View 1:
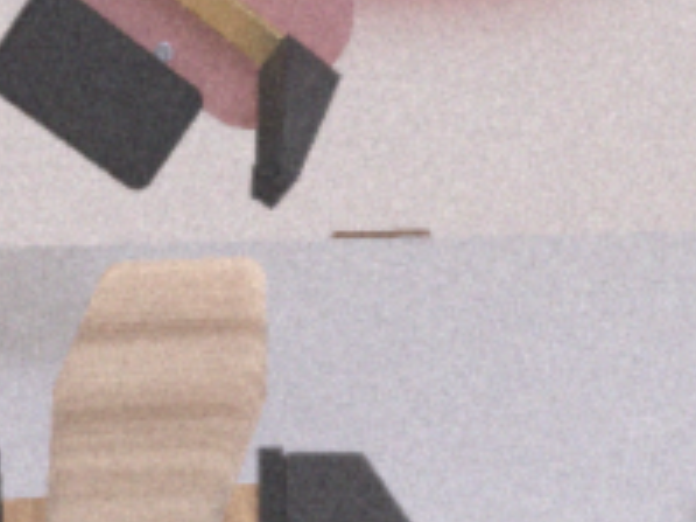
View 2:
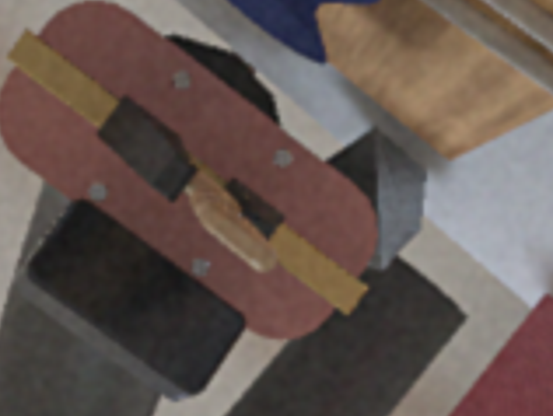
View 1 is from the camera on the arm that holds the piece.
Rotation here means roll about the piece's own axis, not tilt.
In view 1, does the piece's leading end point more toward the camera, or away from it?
away

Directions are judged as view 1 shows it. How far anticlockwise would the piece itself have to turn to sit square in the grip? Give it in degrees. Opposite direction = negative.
-3
